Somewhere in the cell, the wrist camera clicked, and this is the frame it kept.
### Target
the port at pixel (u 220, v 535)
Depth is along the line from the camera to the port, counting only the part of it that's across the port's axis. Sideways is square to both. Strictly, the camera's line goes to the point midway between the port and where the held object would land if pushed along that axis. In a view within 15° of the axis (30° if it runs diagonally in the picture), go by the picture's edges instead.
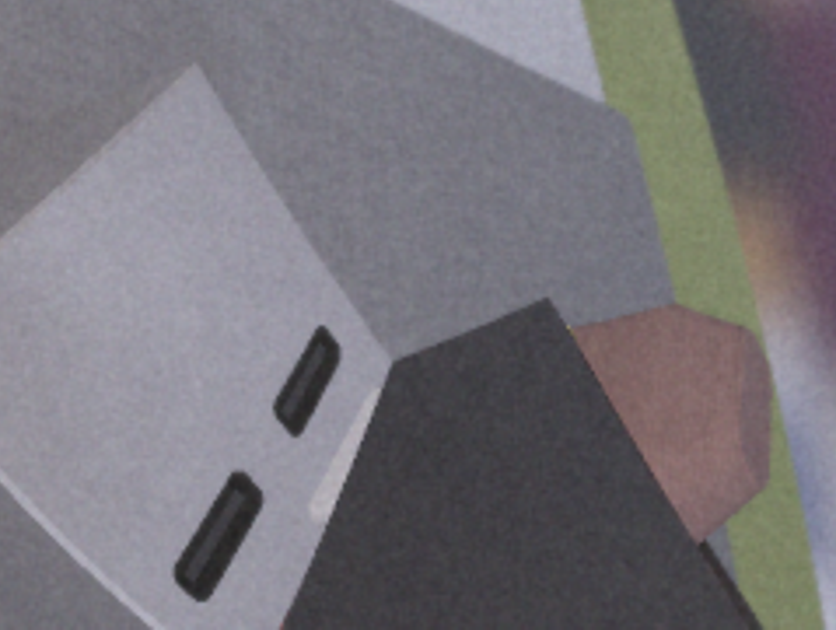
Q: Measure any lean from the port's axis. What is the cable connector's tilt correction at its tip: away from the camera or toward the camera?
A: The tip needs 3° toward the camera.
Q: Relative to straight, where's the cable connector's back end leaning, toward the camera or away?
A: It's leaning toward the camera.
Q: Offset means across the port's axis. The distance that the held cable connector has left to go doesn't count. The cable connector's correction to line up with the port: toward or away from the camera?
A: Away
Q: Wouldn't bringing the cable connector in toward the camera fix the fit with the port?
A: No
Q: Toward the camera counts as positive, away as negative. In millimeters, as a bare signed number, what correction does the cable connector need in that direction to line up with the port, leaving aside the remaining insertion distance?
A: -7.6
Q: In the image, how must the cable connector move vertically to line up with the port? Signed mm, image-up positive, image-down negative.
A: -8.2 mm
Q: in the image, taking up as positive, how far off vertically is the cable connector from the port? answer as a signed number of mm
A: +8.2 mm
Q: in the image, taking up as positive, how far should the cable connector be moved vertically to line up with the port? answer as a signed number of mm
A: -8.2 mm
